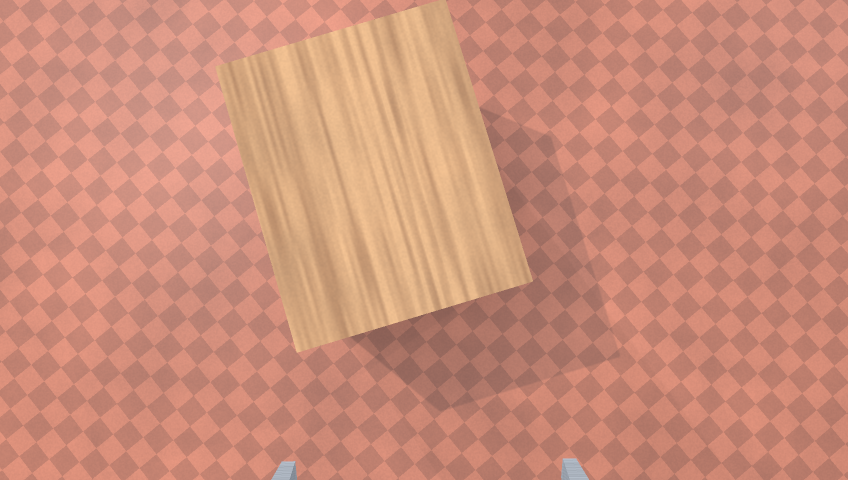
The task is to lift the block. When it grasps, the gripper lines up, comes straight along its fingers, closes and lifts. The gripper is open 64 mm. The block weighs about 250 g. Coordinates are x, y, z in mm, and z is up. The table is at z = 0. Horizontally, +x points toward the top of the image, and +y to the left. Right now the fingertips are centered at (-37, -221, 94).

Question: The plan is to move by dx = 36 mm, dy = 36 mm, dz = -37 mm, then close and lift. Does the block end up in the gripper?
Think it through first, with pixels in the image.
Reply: Open fingertips: (204, 313) and (416, 311)
Their height above the table: 57 mm
Way in: a finger hits the block at (416, 312).
Answer: No.
